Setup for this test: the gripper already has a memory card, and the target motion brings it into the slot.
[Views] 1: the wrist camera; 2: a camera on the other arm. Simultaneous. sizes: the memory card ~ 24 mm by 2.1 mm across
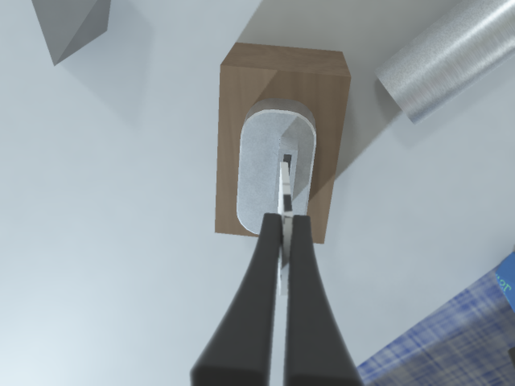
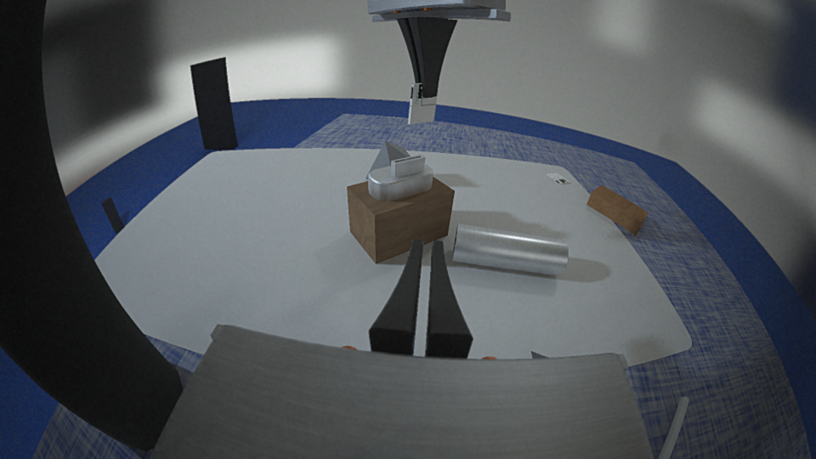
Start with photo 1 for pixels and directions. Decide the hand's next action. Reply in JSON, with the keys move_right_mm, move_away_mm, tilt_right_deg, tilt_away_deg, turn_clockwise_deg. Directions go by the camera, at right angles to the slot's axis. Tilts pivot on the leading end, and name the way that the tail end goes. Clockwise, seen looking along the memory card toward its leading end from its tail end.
{"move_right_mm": 0.5, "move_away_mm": 10.4, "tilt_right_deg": -4, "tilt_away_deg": 0, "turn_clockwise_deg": 3}
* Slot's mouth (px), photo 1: [284, 185]
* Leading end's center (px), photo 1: [282, 197]
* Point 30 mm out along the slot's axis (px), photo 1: [281, 227]
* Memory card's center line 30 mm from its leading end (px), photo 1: [285, 253]
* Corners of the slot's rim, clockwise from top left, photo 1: [283, 154], [291, 155], [285, 214], [277, 213]
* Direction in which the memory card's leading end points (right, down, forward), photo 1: [0.02, -0.47, 0.88]
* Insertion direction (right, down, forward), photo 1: [0.09, -0.47, 0.88]
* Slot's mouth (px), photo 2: [408, 158]
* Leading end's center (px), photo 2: [421, 122]
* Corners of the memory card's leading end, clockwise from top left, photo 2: [408, 123], [432, 120], [433, 121], [409, 124]
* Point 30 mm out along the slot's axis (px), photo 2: [410, 123]
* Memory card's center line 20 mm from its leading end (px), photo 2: [424, 98]
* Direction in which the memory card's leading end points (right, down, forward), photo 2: [-0.09, 0.76, 0.64]
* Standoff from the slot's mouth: 2.9 cm
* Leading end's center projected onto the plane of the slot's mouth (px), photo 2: [418, 156]
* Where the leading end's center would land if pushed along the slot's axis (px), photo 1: [285, 159]
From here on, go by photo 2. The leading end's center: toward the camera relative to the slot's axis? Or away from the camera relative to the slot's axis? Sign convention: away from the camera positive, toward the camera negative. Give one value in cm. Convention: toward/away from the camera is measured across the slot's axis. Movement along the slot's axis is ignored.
0.7
